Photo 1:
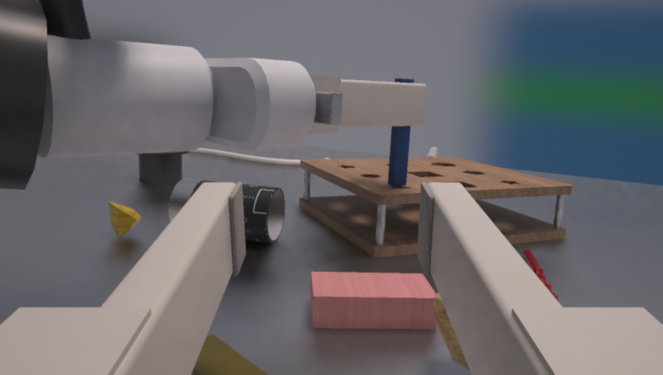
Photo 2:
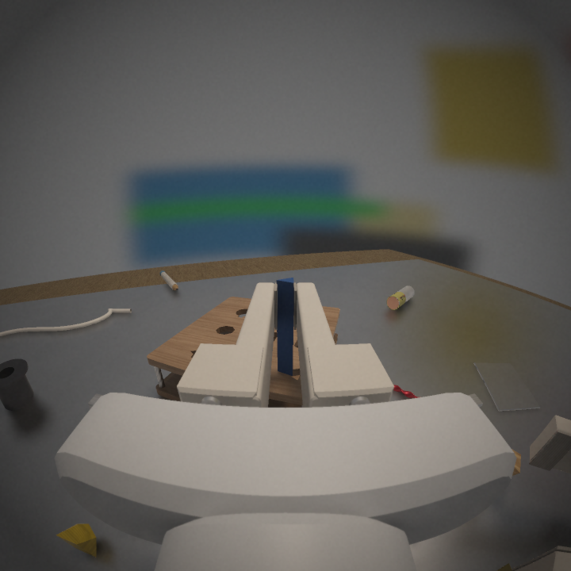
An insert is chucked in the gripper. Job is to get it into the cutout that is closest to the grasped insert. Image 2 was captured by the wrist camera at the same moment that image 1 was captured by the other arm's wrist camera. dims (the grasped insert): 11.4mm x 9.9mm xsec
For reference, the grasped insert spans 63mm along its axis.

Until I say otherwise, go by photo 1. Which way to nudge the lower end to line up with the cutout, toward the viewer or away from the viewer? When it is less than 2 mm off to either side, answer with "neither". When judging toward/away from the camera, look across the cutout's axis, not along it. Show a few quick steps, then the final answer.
Photo 1: lower end at [395, 185], cutout at [399, 186]
Photo 2: lower end at [287, 371], cutout at [294, 372]
Let g be the gap along the axis, d the offset away from photo 1's camera, and s the offset to the right in photo 1
s ≈ -2.3 mm
In photo 1 it looks 0.9 mm out along the axis: 0.98 g + 0.19 d = 0.9
In photo 2 it looks -4.6 mm across the axis (right is positive): -0.7 d + 0.71 s = -4.6
Solving: g = 0.1 mm, d = 4.2 mm
Answer: toward
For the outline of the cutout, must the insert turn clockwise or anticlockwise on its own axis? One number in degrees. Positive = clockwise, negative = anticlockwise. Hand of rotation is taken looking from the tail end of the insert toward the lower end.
17
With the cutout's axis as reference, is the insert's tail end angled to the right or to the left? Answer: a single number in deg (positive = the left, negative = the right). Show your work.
Lower end at [395, 185]
50 mm back along its center line: [401, 100]
If it were straight, that would be at [401, 100]
The difference has a component of 0.0 px to the right
At about 1.73 px/mm, that's 0.0 / 1.73 = 0.0 mm
Its tail end leans asin(0.0 / 50) = 0° that way
Answer: 0
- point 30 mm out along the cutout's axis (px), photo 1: [403, 136]
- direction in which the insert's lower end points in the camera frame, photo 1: [-0.05, 0.98, 0.20]
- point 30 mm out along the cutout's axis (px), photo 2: [295, 332]
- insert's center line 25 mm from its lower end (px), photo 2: [287, 338]
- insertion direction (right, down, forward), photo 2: [0.00, 0.96, 0.30]
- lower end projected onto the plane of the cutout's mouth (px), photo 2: [287, 371]
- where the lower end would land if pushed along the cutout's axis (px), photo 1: [395, 185]
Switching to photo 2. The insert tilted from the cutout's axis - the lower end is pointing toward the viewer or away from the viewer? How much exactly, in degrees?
0°
